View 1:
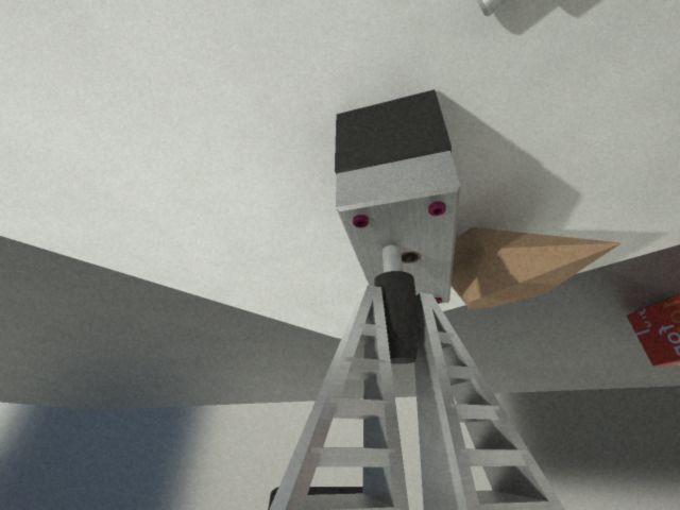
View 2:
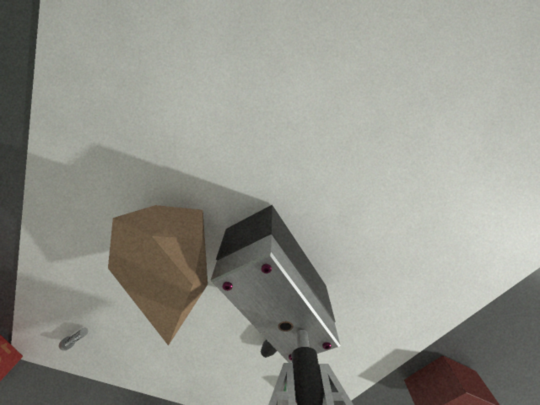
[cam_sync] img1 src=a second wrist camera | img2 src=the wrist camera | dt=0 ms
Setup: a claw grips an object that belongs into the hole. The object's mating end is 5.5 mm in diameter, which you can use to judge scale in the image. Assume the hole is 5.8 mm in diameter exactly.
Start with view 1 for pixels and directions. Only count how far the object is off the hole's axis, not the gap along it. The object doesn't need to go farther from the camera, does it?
Yes, it does.

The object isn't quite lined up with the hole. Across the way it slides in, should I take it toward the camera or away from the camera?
away

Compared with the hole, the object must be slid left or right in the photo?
Right
